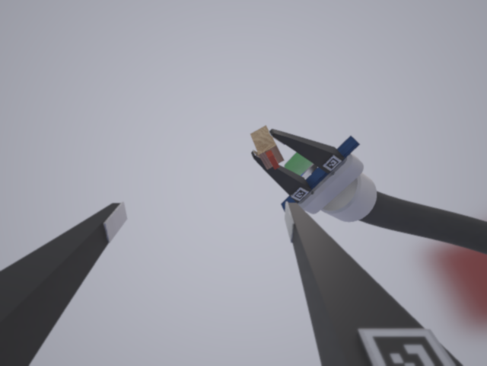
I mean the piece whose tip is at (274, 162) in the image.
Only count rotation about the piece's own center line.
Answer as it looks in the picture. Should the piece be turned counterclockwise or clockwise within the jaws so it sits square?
counterclockwise
